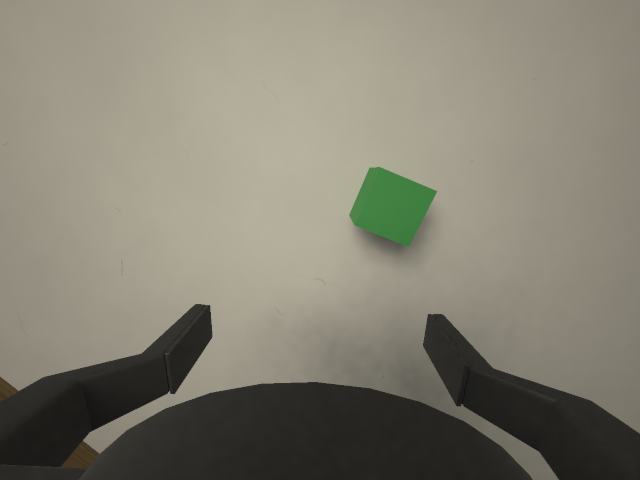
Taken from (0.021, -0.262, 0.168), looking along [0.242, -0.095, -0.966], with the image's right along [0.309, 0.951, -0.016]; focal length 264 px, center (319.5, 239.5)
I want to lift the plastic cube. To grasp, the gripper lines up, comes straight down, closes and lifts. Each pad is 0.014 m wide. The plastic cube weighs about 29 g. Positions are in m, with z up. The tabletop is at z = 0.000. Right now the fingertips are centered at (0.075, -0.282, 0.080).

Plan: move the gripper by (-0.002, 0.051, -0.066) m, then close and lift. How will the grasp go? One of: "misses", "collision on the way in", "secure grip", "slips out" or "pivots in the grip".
slips out

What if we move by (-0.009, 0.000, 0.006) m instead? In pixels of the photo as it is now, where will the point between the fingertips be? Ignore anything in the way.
(309, 314)

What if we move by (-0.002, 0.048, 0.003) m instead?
(448, 290)

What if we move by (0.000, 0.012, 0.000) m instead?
(348, 316)
